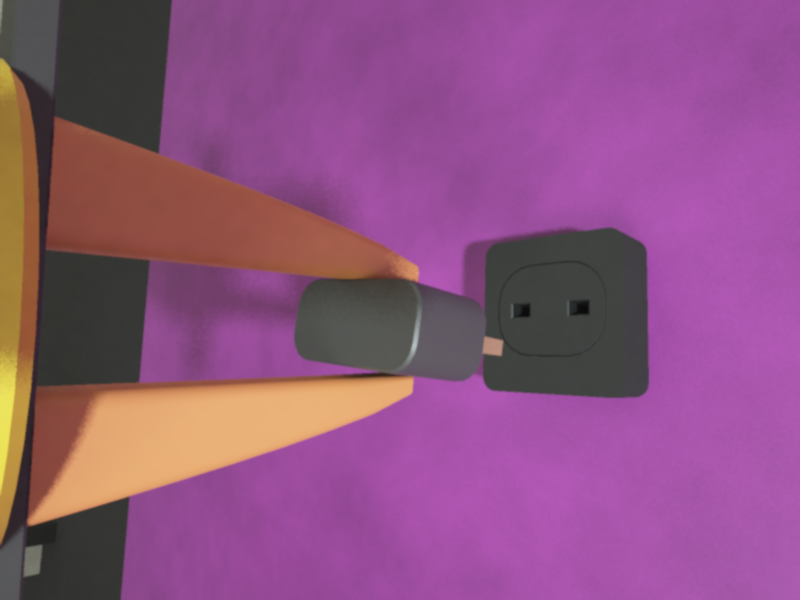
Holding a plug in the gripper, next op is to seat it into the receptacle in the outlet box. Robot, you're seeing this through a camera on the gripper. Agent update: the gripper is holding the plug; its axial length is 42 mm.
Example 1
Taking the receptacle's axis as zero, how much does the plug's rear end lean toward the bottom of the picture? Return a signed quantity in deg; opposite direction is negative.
-3
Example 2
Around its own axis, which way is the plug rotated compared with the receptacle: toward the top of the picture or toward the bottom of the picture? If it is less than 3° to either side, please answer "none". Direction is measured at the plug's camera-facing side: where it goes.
Down
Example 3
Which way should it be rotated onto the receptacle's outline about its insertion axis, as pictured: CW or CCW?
CCW
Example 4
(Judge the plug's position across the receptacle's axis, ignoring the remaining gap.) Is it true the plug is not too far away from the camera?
Yes
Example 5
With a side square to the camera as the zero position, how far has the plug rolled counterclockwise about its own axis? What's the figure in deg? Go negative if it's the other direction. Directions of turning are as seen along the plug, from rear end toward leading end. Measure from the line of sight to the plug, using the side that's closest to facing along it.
5
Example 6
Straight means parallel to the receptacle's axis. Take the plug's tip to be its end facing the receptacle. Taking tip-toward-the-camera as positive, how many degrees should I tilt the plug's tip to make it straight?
-2 degrees
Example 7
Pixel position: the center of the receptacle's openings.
(548, 309)
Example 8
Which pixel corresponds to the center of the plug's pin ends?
(461, 344)
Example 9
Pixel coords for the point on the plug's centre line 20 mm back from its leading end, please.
(413, 334)
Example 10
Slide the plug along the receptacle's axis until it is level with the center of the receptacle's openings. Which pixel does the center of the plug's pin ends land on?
(547, 353)
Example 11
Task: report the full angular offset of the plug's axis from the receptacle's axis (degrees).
4
